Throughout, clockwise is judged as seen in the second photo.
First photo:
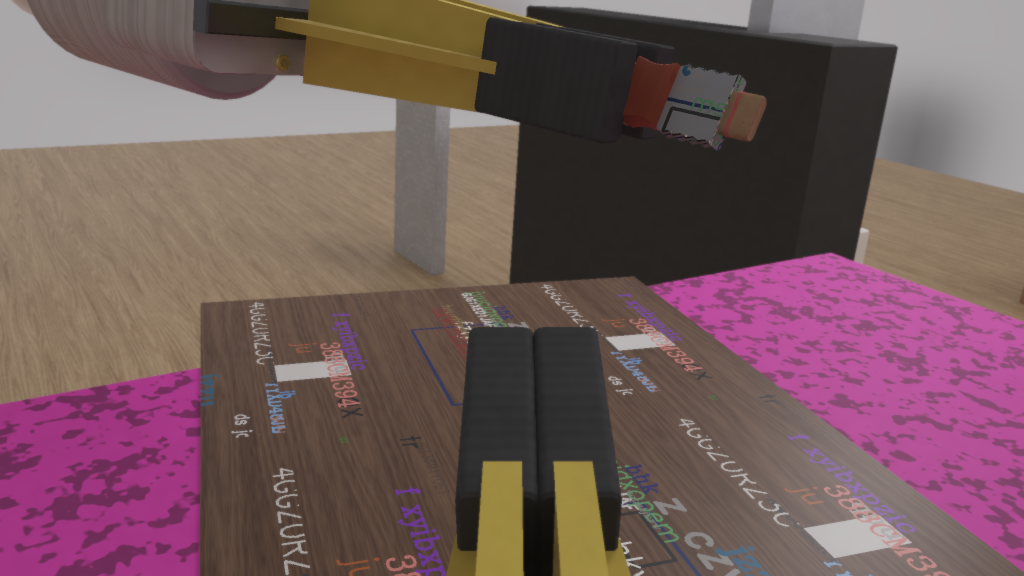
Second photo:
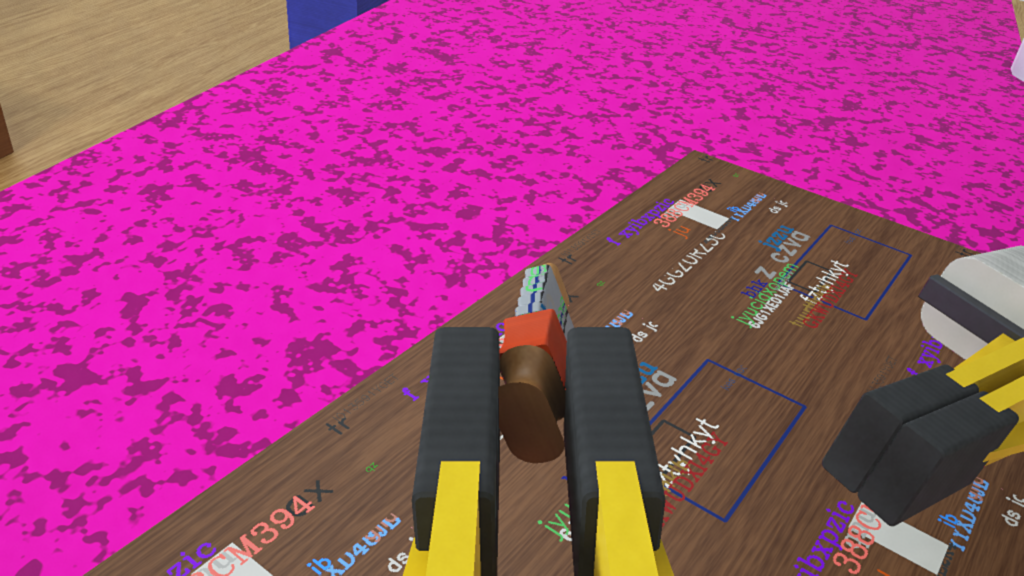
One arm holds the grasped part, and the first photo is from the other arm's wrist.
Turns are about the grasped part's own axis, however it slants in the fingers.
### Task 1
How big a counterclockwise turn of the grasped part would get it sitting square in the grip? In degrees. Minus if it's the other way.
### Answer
-19.8
